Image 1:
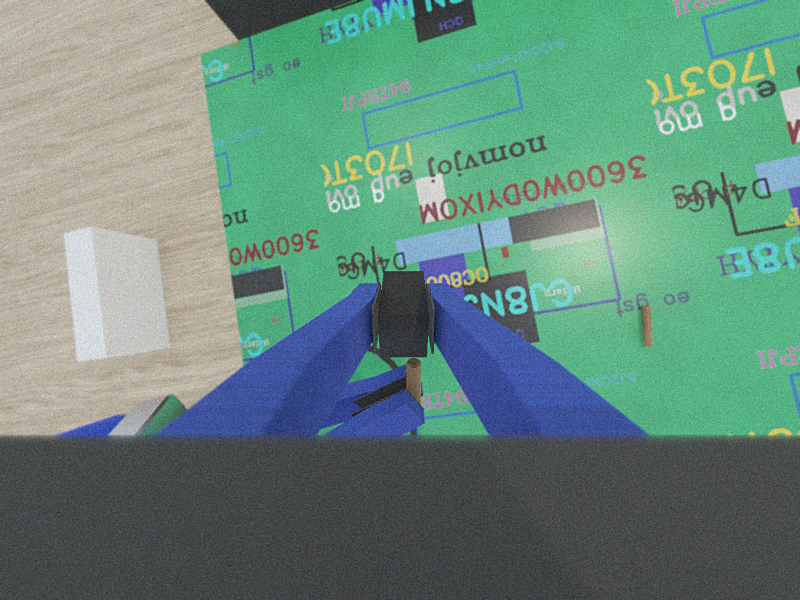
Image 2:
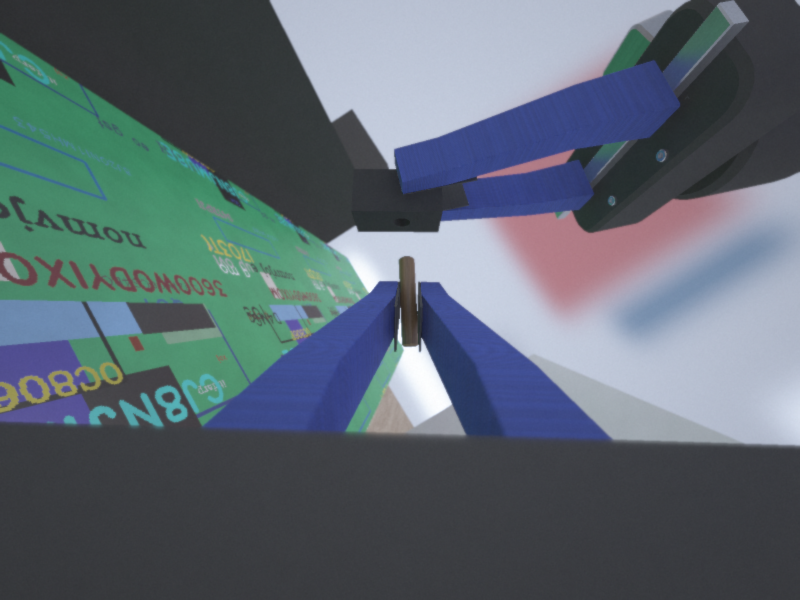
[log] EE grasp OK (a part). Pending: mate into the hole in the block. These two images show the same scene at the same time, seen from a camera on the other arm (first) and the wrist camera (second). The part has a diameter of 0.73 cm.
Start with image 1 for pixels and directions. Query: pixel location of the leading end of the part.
(413, 361)
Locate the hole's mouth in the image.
(403, 332)
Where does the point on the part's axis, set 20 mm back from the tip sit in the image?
(413, 392)
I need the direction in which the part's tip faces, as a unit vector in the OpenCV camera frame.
[-0.02, -0.89, -0.45]
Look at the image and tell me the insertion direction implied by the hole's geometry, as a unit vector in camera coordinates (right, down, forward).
[0.00, -0.87, -0.49]
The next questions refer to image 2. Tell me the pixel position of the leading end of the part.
(406, 258)
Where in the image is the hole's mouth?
(401, 222)
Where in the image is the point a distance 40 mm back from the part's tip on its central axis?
(410, 346)
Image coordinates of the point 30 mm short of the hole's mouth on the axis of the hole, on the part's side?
(401, 285)
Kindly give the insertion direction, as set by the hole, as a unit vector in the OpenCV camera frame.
[0.01, -0.96, 0.28]
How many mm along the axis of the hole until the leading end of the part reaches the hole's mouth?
15.6 mm
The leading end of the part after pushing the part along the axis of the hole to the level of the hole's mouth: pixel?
(406, 227)
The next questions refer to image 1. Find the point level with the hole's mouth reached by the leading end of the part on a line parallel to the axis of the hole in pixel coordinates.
(414, 335)
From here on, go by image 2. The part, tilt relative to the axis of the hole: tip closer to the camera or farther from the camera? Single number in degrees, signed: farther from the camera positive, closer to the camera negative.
-1
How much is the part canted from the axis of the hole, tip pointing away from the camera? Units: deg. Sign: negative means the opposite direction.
-1
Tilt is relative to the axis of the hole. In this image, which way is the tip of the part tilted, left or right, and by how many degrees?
Left, 3 degrees
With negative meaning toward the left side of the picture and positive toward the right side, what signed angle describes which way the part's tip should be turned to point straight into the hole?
+3°
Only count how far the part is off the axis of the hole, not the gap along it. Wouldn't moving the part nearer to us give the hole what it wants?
Yes
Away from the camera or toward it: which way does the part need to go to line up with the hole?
toward
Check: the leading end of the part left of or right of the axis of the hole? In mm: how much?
Right, 2.3 mm
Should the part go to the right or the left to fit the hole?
It should go to the left.
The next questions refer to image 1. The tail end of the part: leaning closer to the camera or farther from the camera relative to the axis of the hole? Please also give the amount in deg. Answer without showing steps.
Closer, 2 degrees
